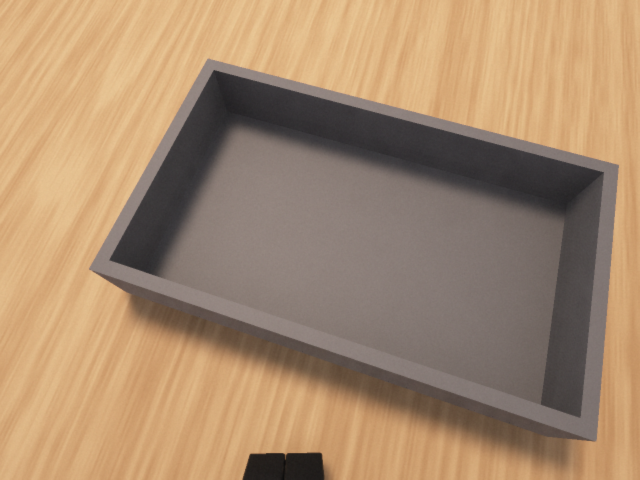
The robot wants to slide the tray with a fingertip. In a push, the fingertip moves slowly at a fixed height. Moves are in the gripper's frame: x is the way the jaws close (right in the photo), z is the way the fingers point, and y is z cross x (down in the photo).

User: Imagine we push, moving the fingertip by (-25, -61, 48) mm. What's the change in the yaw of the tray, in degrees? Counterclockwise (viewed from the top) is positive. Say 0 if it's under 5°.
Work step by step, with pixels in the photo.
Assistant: The push goes from (286, 470) to (217, 210).
In the photo, it goes mostly up.
The center of mass is at (361, 236). Projected to the push's height, it's at (360, 240).
The push's line passes left of the center of mass.
Pushing up, left of the center of mass, turns it clockwise.
Answer: -28
